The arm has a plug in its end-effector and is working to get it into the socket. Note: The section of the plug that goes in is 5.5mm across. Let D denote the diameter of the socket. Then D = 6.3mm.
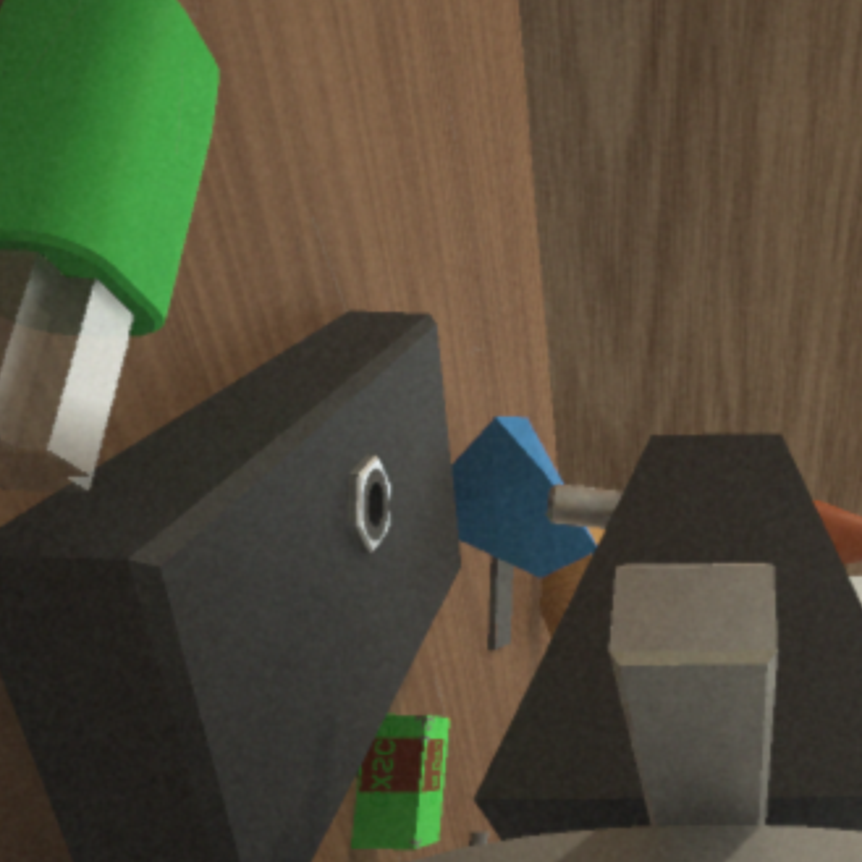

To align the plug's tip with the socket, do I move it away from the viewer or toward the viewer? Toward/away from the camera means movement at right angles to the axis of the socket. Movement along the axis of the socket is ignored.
toward
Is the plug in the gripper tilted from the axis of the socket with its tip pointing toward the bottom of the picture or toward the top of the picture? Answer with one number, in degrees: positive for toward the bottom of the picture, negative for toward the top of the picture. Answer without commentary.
-5
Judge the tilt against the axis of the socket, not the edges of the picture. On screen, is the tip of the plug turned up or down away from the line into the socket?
up
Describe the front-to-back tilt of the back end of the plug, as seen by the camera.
Leaning away from the camera
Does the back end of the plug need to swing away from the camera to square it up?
No
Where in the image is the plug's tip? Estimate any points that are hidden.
(548, 502)
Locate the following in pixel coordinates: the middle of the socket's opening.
(375, 504)
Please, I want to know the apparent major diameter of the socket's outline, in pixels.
46
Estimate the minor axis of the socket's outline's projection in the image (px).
16
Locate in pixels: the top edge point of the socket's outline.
(376, 481)
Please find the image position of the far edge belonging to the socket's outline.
(383, 504)
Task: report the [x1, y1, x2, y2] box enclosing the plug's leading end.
[546, 488, 550, 516]
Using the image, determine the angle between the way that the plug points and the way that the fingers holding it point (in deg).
89
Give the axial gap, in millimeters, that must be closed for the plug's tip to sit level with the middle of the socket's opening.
22.9 mm
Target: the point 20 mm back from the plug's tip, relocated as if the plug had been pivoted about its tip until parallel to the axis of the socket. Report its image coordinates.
(693, 506)
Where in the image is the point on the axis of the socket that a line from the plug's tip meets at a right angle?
(546, 509)
